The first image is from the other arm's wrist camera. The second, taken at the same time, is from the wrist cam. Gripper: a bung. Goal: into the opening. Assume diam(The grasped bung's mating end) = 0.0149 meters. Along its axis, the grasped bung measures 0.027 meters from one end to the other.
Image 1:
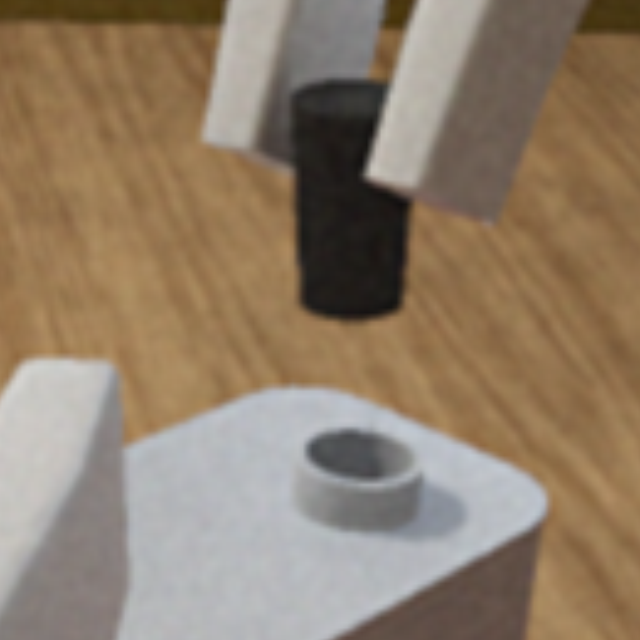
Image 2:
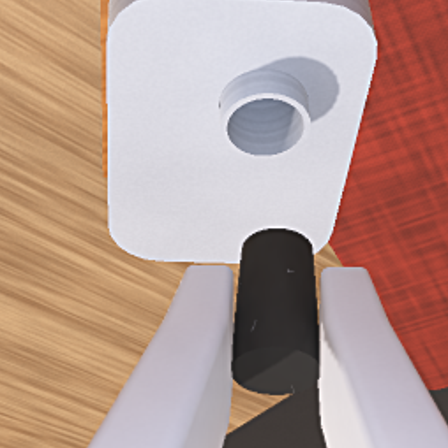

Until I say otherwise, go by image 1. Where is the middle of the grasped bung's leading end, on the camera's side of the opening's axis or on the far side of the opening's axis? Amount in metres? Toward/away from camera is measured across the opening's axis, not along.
0.0071 m to the camera's side
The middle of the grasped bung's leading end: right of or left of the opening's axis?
left
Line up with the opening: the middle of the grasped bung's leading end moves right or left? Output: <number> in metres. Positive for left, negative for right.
-0.0033
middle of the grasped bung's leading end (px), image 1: (351, 301)
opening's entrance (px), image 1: (360, 454)
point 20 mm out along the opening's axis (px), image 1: (374, 320)
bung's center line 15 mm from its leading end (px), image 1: (353, 189)
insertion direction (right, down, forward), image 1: [-0.10, 0.89, 0.45]
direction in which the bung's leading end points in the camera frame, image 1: [-0.03, 0.90, 0.44]
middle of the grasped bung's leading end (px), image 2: (277, 250)
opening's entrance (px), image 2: (265, 128)
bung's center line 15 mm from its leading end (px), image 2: (276, 315)
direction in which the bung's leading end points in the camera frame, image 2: [0.01, -0.81, 0.58]
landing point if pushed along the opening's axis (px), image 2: (269, 156)
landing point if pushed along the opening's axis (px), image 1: (333, 476)
